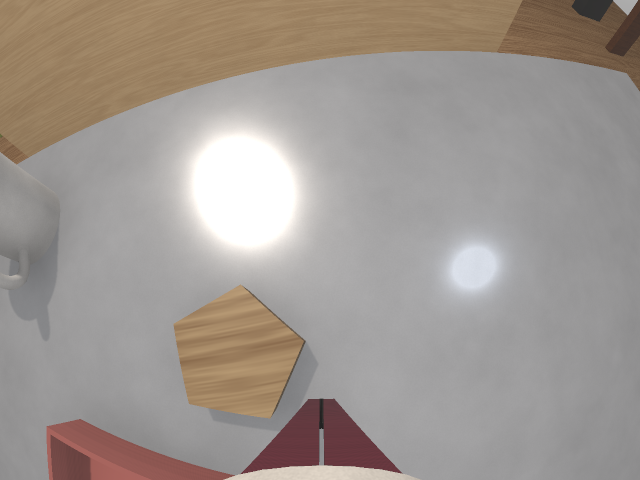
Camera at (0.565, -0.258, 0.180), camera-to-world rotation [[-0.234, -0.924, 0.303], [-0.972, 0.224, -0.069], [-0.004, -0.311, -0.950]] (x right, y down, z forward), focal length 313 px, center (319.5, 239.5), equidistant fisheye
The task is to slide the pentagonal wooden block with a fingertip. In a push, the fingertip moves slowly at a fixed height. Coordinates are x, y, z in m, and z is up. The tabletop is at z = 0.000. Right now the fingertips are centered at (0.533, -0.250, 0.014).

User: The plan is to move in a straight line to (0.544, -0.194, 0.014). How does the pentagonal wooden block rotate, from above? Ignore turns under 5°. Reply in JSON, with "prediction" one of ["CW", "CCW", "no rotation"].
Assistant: {"prediction": "CW"}

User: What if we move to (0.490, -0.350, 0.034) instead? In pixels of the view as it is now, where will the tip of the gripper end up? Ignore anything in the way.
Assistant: (522, 418)

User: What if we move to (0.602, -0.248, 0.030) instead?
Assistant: (285, 270)
